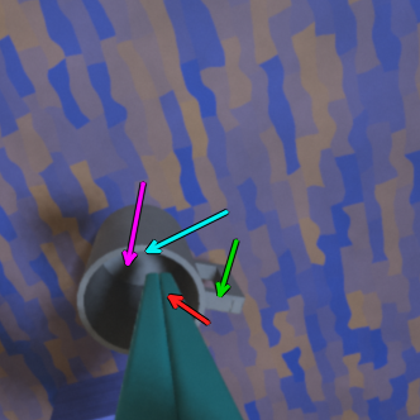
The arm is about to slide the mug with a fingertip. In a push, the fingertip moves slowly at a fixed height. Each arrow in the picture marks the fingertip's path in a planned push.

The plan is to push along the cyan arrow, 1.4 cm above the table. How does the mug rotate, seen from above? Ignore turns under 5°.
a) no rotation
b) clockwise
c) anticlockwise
c
